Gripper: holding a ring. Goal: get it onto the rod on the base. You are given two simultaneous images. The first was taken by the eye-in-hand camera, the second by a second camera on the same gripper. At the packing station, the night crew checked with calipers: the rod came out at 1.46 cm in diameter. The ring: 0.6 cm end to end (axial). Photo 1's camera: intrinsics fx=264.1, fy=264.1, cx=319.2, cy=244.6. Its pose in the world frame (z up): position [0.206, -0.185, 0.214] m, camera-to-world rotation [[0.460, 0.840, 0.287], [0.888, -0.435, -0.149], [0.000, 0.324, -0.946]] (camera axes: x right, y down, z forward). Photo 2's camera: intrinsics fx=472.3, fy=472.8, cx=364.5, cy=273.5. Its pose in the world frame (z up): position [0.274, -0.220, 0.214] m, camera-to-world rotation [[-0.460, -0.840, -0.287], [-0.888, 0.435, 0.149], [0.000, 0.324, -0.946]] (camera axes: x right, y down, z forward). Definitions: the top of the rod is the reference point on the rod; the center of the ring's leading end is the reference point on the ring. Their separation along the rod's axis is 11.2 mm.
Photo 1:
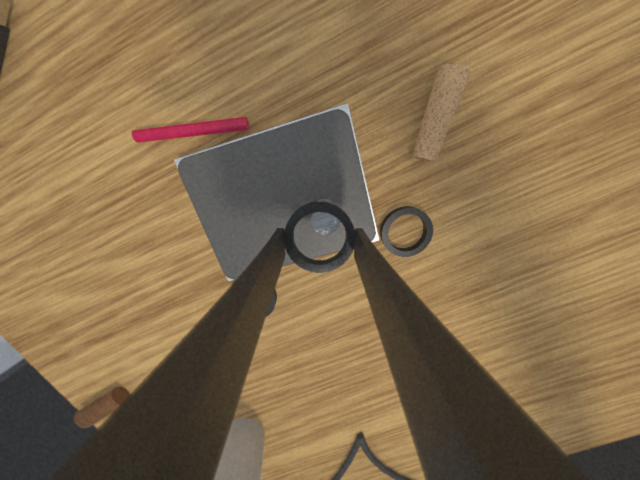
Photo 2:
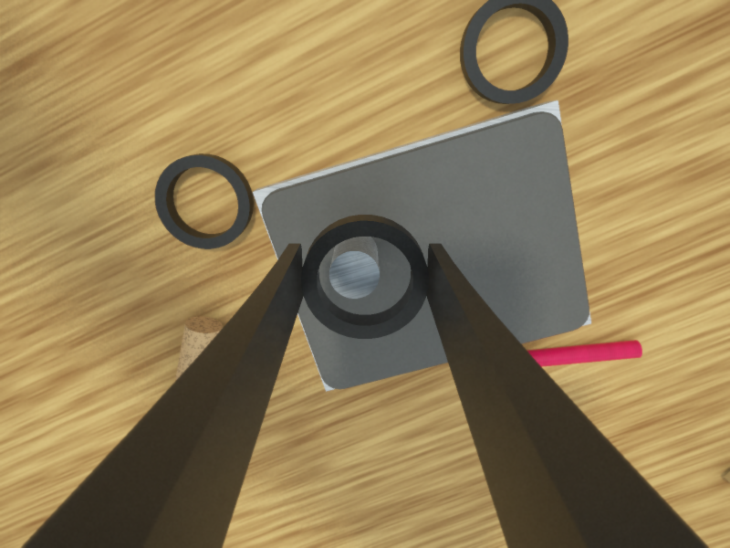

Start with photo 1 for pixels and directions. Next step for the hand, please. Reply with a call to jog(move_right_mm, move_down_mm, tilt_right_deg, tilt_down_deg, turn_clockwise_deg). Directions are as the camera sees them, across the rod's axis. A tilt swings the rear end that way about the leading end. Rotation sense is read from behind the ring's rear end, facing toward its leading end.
jog(3.1, -4.3, 0, 2, 0)
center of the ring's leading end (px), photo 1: [319, 235]
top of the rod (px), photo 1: [325, 220]
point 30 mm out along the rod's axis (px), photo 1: [327, 239]
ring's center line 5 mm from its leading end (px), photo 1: [319, 238]
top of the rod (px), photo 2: [354, 275]
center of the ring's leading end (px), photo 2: [364, 273]
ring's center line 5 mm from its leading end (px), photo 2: [365, 280]
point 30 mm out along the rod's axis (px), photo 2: [351, 317]
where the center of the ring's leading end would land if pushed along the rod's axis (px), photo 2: [364, 260]
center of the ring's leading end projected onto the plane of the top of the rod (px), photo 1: [319, 229]
